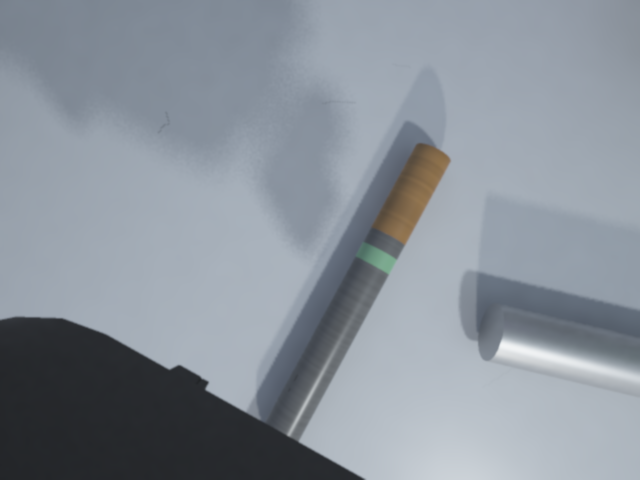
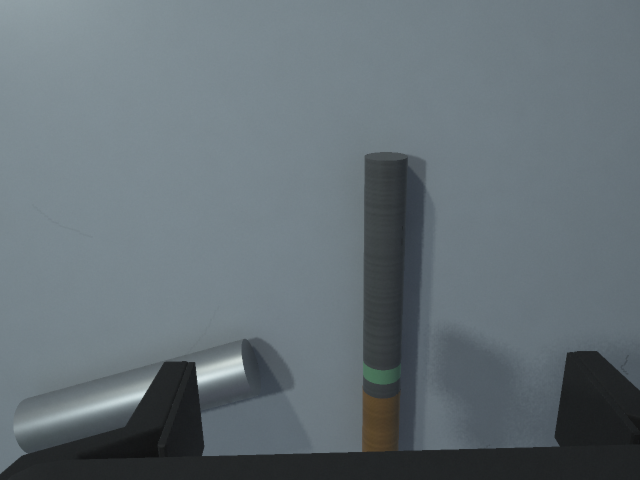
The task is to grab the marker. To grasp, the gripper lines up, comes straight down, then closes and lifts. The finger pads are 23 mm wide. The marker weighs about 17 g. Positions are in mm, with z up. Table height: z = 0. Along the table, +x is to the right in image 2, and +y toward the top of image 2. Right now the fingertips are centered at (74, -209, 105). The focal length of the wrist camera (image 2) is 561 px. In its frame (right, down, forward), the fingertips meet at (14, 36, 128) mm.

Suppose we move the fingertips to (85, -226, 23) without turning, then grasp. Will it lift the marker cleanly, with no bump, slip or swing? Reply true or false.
false

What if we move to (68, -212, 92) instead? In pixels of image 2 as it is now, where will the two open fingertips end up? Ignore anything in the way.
(188, 385) and (515, 376)

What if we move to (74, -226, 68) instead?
(226, 375) and (500, 368)

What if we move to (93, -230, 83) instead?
(291, 418) and (584, 410)
